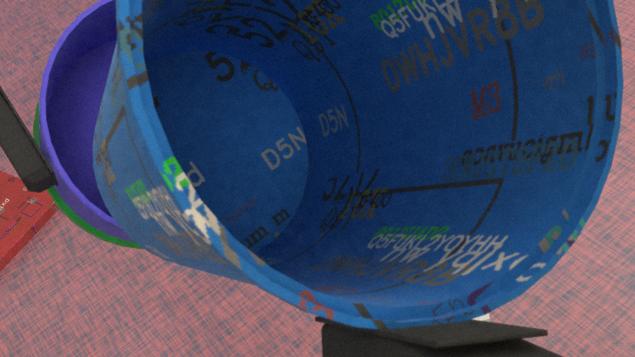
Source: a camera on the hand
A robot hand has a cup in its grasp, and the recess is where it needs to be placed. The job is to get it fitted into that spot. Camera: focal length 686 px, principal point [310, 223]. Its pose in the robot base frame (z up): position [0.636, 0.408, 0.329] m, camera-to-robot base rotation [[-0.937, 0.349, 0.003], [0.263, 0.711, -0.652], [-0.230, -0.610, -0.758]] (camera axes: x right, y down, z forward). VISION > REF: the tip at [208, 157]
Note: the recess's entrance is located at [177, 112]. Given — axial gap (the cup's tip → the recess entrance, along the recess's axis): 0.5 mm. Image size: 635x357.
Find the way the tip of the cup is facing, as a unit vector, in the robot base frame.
[0.38, -0.67, -0.64]
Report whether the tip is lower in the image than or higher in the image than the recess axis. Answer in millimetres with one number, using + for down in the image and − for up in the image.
10
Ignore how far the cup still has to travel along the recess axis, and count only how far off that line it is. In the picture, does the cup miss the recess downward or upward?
It misses downward in the picture.
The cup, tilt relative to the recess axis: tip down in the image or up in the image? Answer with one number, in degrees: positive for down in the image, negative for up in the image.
0
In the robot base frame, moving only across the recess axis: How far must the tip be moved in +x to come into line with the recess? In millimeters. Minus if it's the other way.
3
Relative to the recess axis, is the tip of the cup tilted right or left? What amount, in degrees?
Left, 1°
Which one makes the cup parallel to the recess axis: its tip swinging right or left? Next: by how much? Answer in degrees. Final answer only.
Right, 1°
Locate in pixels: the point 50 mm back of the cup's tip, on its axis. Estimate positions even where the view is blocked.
[278, 118]
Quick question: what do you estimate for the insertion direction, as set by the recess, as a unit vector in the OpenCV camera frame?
[-0.37, 0.04, 0.93]
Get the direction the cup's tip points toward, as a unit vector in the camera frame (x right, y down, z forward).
[-0.38, 0.05, 0.92]
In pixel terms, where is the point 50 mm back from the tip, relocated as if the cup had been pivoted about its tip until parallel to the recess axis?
[275, 118]
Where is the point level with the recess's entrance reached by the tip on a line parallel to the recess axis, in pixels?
[207, 157]
